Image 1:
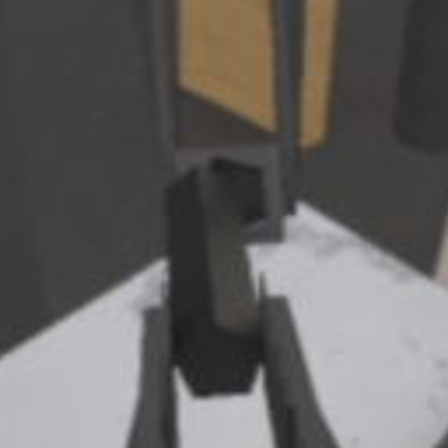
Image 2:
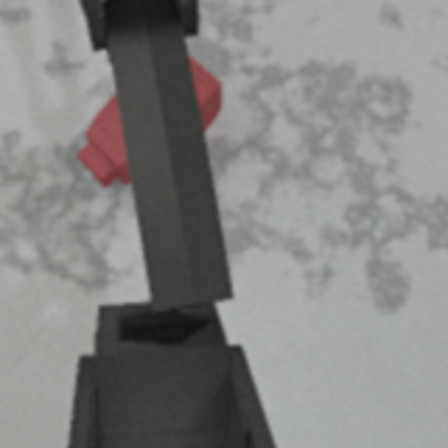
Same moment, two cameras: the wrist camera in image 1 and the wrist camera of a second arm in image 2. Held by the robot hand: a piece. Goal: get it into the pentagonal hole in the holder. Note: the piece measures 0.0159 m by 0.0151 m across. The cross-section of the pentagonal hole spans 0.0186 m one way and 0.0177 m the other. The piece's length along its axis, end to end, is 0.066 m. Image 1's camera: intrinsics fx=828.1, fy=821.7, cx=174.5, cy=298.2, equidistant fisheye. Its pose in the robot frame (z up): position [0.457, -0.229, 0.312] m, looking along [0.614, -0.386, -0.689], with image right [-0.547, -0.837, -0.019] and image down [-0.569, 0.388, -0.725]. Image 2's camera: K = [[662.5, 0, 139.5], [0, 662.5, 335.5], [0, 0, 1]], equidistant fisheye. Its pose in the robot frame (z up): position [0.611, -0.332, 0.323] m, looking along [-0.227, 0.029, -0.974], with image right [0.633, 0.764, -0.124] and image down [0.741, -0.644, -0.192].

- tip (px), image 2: [192, 306]
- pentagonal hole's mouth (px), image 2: [158, 323]
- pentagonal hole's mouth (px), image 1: [230, 197]
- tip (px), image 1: [199, 196]

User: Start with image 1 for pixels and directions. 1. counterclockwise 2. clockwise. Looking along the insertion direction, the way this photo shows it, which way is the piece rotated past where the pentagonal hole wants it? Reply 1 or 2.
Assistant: 2

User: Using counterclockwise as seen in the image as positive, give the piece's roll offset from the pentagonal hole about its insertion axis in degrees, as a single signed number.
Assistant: -18

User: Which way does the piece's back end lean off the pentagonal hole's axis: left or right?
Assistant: right

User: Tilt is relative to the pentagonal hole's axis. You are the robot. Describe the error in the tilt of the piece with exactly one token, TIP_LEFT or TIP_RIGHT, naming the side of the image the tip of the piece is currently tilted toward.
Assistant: TIP_LEFT

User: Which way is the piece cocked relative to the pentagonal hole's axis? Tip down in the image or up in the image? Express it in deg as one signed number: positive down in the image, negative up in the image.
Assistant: -25

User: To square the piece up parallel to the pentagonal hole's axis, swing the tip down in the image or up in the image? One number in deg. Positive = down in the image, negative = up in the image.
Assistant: 25

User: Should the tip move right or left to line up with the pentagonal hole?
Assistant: right
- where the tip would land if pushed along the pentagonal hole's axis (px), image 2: [193, 322]
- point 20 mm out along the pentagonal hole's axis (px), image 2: [152, 225]
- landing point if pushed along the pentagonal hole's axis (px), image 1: [201, 196]
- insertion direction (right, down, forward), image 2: [0.07, 0.90, 0.43]
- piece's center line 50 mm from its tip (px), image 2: [150, 66]
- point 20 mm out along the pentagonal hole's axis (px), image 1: [226, 196]

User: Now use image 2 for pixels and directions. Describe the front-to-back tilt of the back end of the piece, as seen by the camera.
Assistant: Leaning away from the camera

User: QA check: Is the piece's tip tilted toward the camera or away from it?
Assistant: The tip is tilted 25° toward the camera.
